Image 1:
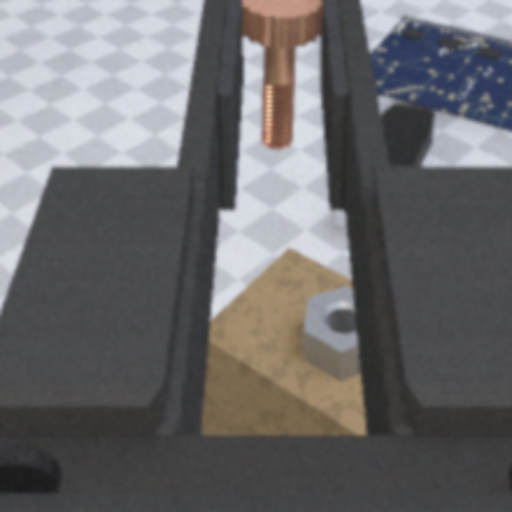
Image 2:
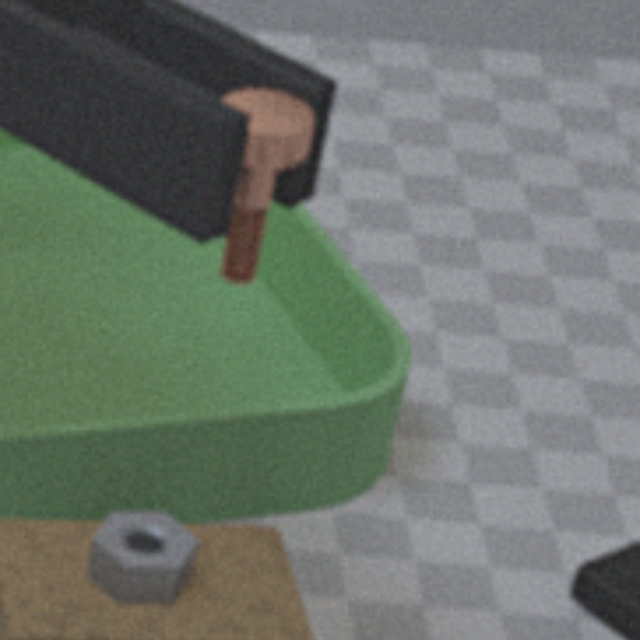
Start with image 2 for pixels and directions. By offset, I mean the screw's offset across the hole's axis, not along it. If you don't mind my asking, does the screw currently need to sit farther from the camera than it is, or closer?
closer
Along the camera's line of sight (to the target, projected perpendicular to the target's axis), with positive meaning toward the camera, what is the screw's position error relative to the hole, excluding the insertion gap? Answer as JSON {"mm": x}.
{"mm": -10.0}
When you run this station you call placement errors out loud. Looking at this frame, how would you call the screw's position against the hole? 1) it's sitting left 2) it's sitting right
2
